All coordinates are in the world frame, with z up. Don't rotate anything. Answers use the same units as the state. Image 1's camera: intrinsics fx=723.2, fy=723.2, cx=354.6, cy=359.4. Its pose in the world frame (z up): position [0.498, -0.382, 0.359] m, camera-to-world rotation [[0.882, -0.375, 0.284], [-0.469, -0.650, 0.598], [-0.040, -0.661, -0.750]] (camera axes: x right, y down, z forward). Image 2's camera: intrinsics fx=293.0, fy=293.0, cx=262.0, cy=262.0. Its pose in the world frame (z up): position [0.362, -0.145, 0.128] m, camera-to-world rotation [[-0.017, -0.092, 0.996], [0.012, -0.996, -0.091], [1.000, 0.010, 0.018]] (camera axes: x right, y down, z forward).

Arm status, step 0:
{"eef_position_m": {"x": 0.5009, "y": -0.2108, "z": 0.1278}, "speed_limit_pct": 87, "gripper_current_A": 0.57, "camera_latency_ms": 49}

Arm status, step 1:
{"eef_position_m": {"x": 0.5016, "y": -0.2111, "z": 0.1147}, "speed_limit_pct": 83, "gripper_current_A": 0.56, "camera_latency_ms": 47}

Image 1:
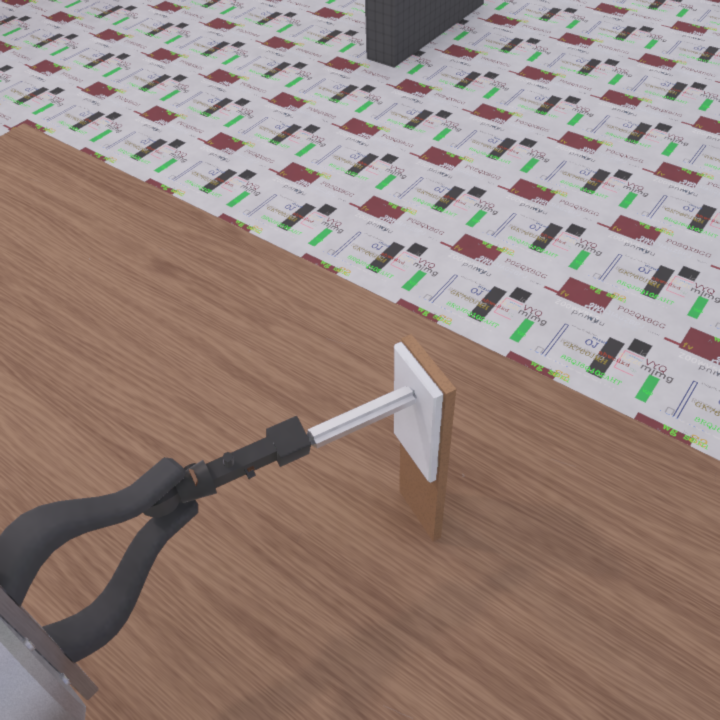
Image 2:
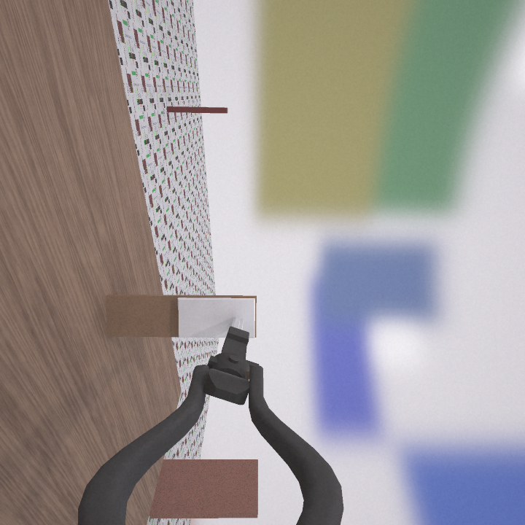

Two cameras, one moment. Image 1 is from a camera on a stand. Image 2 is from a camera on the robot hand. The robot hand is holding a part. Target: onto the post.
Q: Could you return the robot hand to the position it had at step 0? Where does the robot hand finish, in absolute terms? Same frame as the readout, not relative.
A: {"x": 0.5009, "y": -0.2108, "z": 0.1278}

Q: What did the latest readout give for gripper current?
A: 0.56 A
